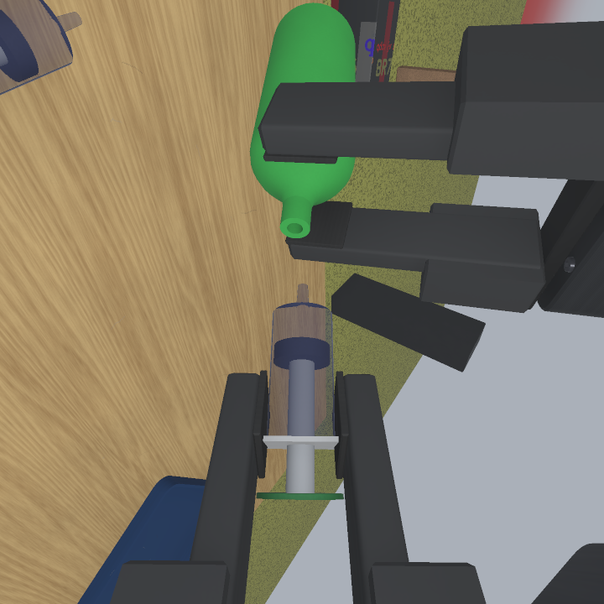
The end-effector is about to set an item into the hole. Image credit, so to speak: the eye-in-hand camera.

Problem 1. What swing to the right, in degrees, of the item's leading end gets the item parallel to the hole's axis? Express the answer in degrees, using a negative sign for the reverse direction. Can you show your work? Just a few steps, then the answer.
Leading end at (302, 285)
50 mm back along its center line: (301, 421)
If it were straight, that would be at (291, 417)
The difference has a component of 9.9 px to the right
At about 3.11 px/mm, that's 9.9 / 3.11 = 3.2 mm
Its tail end leans asin(3.2 / 50) = 4° that way, so its leading end points to the left
=> 4
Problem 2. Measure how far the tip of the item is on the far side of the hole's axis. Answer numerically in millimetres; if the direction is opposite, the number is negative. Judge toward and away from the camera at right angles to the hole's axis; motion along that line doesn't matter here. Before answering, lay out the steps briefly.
Leading end at (302, 285), hole at (294, 228)
Gap along the axis ≈ 7.9 mm
Pushed straight in, it lands at (304, 269)
Its miss has a component of 39.4 px further from the camera
Scale that way ≈ 1.71 px/mm
Offset = 39.4 / 1.71 = 23.0 mm
=> 23.0
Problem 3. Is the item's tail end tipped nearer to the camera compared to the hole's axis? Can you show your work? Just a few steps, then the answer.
If it were straight, the item would be seen about 57° from end-on
It's seen about 62° from end-on
Its tail end leans 62 - 57 = 5° further from the camera, so its leading end points nearer to the camera
=> No
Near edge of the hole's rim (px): (295, 223)
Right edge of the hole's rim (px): (302, 229)
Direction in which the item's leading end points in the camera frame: [0.01, -0.90, 0.44]
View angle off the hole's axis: 49 deg
